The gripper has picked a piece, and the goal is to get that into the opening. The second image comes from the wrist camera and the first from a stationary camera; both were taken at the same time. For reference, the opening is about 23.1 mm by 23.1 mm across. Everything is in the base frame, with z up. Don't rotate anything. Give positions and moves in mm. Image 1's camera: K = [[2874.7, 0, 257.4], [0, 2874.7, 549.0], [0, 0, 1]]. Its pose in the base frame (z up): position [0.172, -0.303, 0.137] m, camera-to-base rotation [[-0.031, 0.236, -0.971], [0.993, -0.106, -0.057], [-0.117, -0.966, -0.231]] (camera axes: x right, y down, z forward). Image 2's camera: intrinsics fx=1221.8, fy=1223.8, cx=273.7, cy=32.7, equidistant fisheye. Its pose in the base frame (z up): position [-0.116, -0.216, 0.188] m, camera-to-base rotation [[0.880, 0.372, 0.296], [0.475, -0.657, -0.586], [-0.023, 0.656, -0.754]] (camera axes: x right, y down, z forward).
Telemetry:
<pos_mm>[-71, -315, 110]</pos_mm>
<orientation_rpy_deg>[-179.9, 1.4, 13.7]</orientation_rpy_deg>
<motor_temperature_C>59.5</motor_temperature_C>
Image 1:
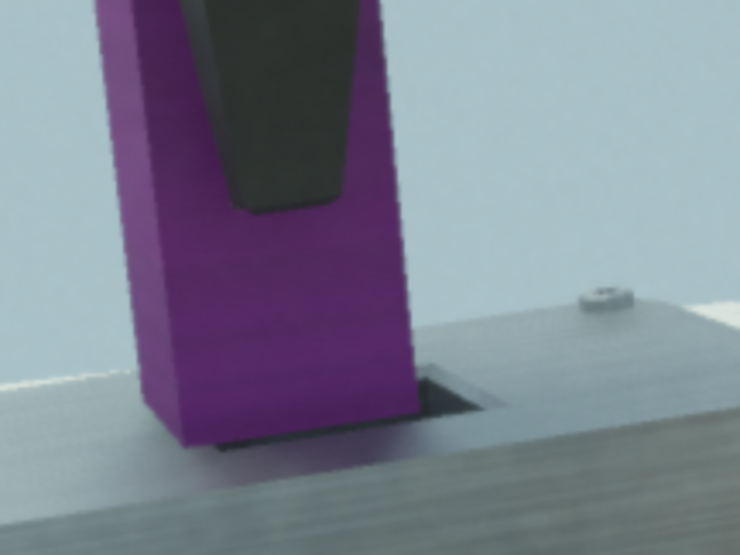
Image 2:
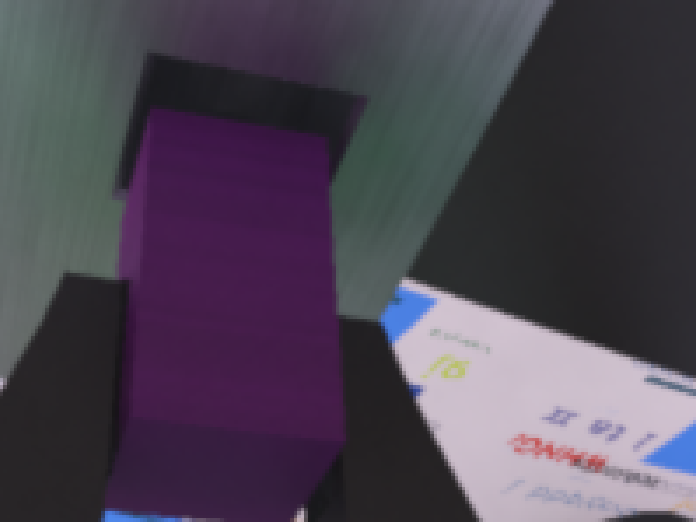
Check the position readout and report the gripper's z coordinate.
110 mm
